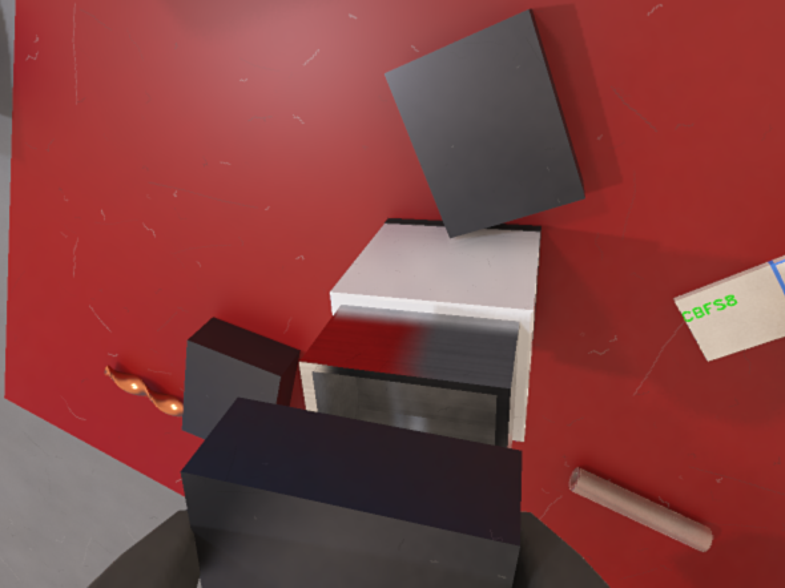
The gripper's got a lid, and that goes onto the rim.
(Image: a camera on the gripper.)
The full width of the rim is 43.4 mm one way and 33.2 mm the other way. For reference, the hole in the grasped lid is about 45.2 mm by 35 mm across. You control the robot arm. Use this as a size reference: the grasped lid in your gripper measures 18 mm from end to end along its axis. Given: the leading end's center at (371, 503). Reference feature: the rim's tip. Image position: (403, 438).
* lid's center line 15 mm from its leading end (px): (346, 579)
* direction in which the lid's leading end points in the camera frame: [0.22, -0.42, 0.88]
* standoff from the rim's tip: 17.5 mm
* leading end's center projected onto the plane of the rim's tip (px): (396, 437)

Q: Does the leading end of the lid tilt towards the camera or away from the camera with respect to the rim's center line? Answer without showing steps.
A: away

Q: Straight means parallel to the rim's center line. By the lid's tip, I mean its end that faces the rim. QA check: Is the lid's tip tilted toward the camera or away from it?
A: The tip is tilted 2° away from the camera.

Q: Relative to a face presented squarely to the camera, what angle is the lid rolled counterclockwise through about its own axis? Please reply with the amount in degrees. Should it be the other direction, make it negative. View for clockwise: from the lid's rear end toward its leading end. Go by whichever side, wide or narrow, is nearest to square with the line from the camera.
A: 12

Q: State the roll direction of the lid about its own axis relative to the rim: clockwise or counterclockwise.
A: clockwise

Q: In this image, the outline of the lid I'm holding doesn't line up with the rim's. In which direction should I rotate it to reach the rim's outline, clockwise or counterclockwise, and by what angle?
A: Counterclockwise, 5°.

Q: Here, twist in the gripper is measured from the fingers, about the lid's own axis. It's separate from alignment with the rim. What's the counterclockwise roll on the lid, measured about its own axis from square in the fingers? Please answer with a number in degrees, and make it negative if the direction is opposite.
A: 1

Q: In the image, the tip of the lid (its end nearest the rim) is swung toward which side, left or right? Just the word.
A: left

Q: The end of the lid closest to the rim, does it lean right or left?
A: It leans left.
